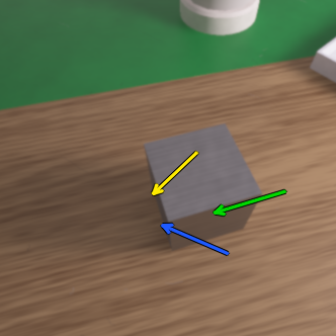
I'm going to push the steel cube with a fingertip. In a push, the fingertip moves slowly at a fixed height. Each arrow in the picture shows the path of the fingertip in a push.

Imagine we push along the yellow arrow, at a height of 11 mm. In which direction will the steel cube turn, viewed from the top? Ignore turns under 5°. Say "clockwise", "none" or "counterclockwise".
counterclockwise
